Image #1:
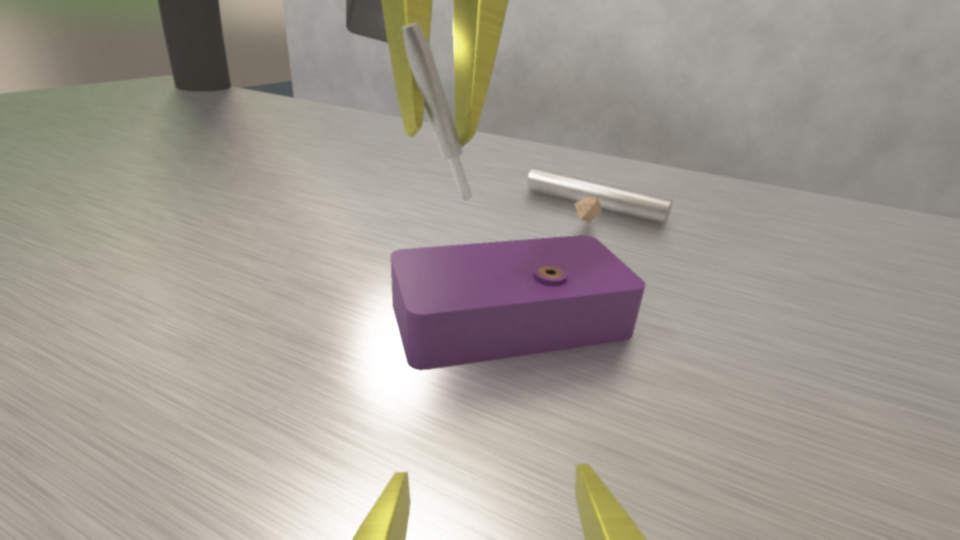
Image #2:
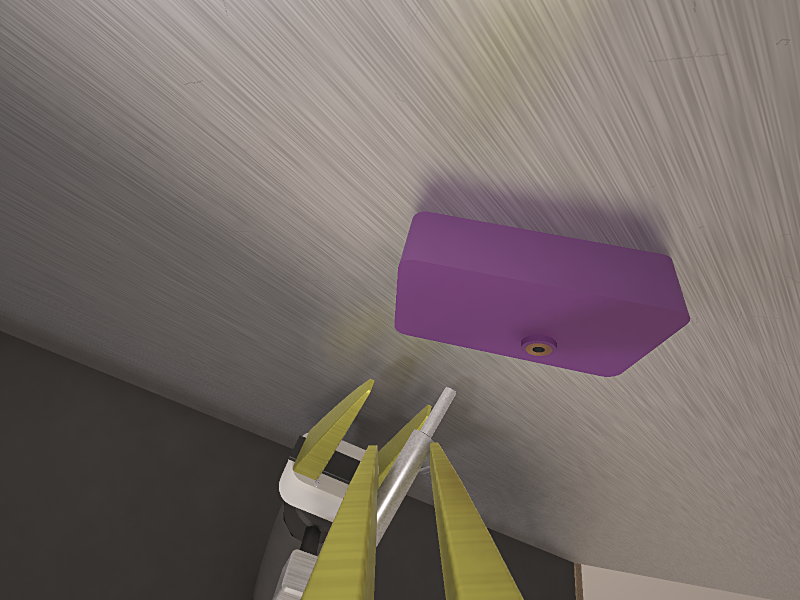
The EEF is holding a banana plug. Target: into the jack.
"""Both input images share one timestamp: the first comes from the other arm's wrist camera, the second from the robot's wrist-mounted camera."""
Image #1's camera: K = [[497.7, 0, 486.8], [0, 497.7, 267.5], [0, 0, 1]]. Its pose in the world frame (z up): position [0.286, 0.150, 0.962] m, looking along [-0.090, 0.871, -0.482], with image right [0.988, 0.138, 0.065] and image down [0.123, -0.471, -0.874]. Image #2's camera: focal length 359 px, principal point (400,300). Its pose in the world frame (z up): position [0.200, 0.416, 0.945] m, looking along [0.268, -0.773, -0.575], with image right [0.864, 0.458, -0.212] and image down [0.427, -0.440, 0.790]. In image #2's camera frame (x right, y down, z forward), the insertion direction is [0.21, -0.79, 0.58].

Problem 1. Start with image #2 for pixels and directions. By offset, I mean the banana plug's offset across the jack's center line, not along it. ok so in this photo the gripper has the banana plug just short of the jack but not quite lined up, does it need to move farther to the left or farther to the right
farther to the right
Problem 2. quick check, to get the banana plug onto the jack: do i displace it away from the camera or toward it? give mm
away from the camera, 17.4 mm
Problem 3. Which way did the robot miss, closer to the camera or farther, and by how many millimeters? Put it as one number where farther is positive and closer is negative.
-17.4 mm
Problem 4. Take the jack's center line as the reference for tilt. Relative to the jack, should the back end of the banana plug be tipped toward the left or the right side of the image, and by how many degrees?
Toward the right side, 20 degrees
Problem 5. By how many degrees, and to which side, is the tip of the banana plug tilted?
20° to the right
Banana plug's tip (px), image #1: (467,198)
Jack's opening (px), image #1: (550,272)
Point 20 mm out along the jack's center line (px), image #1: (557,225)
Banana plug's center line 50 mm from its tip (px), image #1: (421,59)
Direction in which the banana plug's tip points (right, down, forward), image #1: [0.26, 0.77, 0.59]
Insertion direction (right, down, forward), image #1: [-0.07, 0.87, 0.48]
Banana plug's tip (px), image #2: (451,389)
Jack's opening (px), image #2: (538,349)
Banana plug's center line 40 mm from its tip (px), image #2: (384,505)
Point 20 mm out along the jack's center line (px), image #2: (539,397)
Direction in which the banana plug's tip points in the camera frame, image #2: [0.54, -0.70, 0.47]
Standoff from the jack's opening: 28.6 mm
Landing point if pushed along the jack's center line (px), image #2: (461,319)
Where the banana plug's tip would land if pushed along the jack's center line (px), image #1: (464,267)
